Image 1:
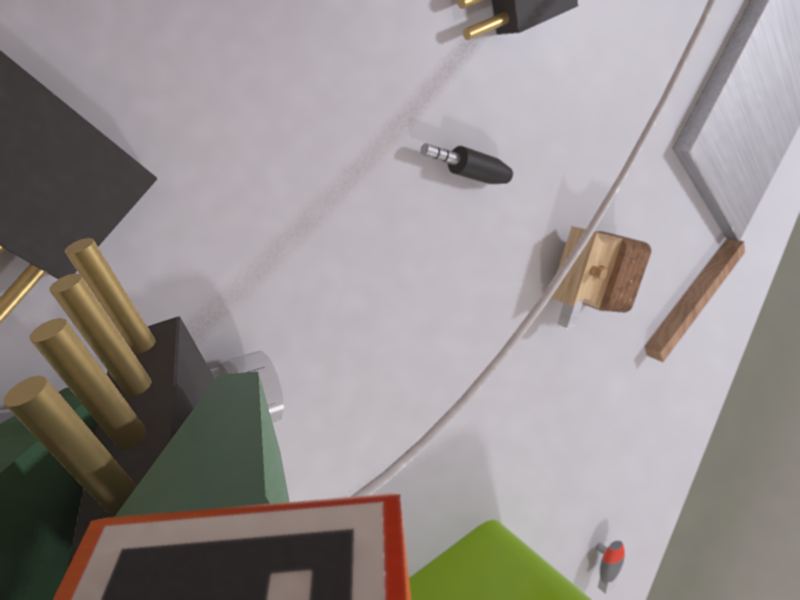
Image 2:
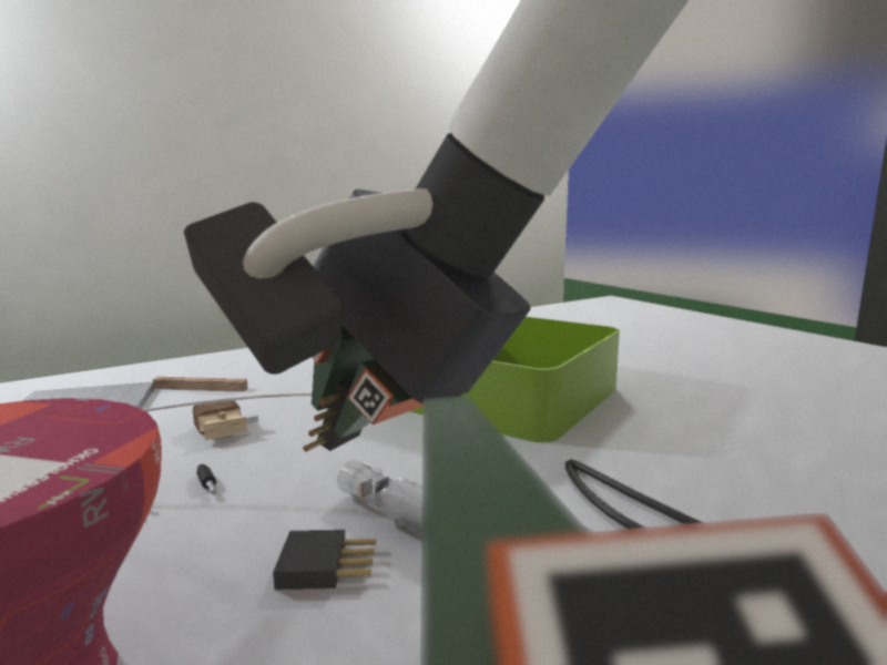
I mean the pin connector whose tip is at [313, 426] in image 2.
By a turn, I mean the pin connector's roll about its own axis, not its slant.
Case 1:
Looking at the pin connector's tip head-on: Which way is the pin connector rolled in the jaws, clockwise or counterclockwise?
Counterclockwise

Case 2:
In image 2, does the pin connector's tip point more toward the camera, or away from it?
Toward

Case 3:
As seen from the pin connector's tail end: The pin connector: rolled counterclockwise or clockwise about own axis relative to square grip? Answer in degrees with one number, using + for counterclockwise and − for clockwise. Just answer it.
-14

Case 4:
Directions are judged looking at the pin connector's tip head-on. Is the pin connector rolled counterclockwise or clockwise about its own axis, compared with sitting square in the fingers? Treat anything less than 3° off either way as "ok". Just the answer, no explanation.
Counterclockwise

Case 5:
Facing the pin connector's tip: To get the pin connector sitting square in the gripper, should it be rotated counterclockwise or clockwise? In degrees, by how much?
14° clockwise
